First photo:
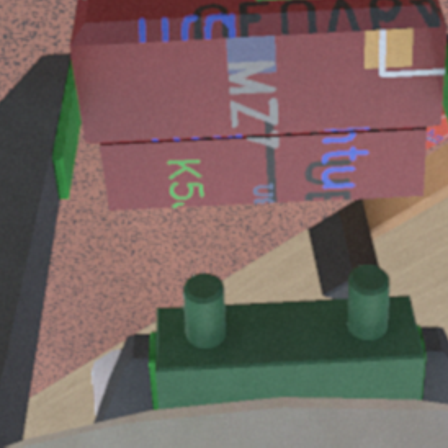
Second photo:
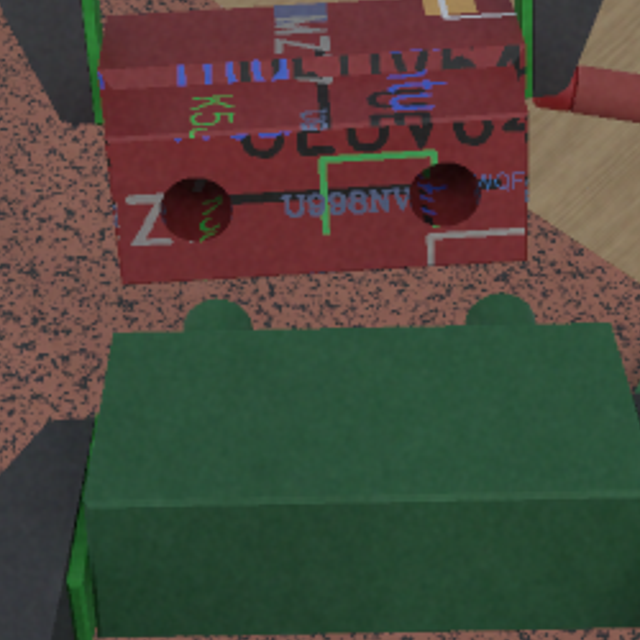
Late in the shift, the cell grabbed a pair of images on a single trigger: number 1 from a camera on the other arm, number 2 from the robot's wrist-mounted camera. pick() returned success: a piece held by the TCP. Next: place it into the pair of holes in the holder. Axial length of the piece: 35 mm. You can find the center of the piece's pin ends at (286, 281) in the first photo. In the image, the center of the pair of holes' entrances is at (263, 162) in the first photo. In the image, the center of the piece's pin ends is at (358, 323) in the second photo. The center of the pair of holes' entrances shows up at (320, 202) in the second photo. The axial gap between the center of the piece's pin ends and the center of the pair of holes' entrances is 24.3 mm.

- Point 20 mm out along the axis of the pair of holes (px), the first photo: (268, 261)
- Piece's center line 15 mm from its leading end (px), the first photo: (286, 347)
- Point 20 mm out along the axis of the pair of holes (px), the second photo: (328, 302)
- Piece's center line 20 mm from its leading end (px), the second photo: (365, 449)
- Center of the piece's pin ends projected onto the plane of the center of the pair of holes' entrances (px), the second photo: (345, 199)
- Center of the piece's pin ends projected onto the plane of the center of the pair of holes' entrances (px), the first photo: (281, 162)
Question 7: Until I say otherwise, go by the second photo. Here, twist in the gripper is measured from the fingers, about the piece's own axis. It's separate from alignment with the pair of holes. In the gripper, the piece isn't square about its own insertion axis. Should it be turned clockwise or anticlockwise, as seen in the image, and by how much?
anticlockwise, 2°
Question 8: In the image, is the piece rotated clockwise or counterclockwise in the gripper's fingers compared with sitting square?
clockwise
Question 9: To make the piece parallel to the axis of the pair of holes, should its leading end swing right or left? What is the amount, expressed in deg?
1° left
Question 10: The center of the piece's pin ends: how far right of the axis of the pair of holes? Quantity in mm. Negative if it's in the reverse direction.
2.6
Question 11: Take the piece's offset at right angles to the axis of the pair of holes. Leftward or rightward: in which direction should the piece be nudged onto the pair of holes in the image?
Leftward
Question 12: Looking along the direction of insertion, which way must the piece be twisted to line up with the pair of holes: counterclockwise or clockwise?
counterclockwise
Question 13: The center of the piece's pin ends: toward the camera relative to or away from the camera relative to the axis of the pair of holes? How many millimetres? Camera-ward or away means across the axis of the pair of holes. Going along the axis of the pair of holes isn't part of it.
0.1 mm toward
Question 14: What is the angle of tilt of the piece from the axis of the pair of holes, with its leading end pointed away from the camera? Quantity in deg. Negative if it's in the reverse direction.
1
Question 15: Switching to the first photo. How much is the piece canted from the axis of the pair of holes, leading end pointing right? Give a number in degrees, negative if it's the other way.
1
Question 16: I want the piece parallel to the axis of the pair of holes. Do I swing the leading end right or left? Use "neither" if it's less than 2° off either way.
neither
